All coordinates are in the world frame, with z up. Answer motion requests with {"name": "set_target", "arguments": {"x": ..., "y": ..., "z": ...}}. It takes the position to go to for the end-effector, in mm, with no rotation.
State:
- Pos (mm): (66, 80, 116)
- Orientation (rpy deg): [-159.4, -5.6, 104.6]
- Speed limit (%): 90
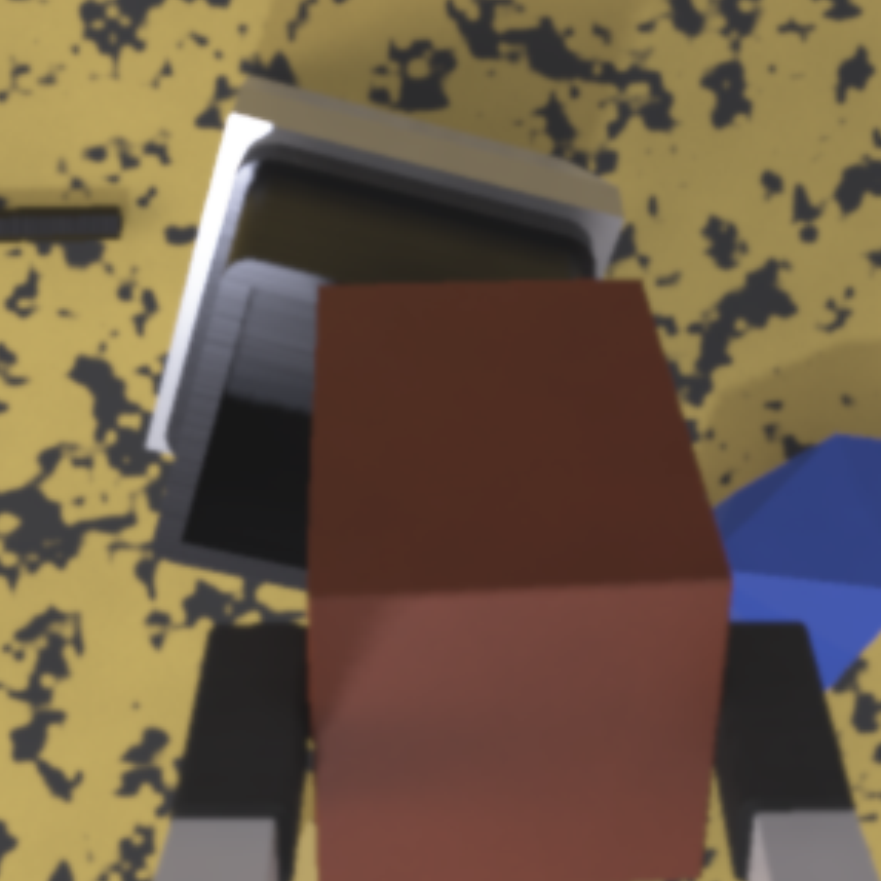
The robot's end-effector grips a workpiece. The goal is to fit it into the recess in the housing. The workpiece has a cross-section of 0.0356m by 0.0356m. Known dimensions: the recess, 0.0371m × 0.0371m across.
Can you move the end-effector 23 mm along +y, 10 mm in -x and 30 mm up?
{"name": "set_target", "arguments": {"x": 56, "y": 103, "z": 146}}
